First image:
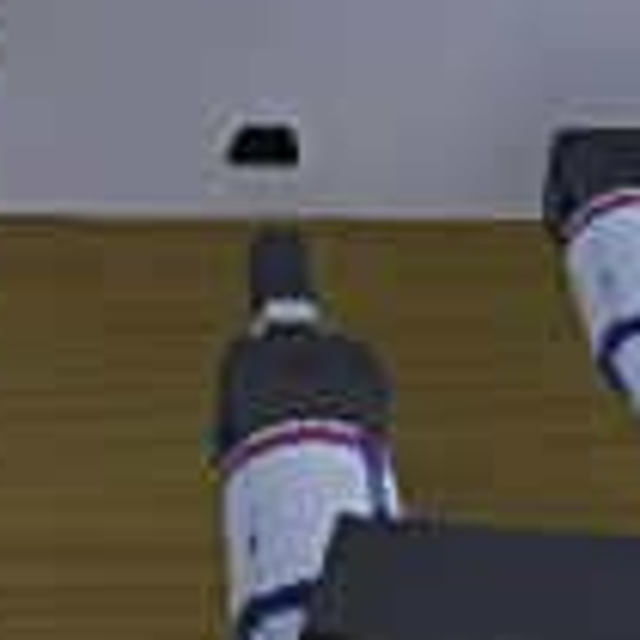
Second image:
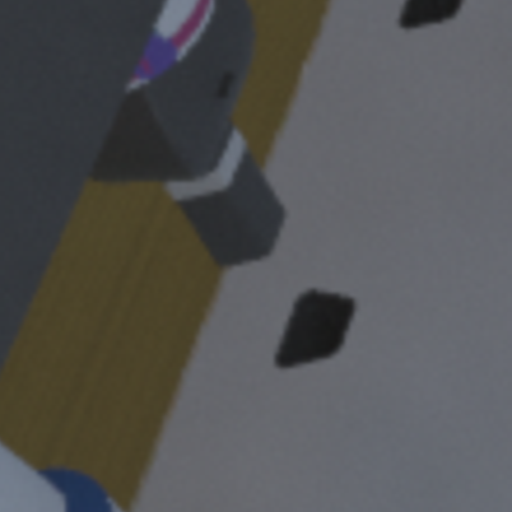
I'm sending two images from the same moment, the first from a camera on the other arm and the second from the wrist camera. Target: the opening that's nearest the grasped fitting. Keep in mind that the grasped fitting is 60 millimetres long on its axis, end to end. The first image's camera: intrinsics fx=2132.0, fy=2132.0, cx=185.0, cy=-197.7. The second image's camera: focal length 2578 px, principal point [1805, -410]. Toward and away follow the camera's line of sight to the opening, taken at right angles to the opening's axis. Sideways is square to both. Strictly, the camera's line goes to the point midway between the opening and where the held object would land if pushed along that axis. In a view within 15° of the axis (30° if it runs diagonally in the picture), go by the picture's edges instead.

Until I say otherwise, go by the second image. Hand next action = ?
It's lined up and straight, so slide it straight in.
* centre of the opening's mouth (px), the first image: [264, 146]
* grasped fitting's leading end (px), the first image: [278, 244]
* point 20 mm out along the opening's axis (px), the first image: [286, 329]
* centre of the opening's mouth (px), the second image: [317, 328]
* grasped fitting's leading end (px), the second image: [255, 235]
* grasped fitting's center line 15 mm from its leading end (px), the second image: [166, 92]
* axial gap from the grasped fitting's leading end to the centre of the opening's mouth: 11.2 mm
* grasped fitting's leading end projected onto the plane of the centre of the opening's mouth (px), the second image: [314, 330]
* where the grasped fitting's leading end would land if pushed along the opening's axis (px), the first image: [266, 147]
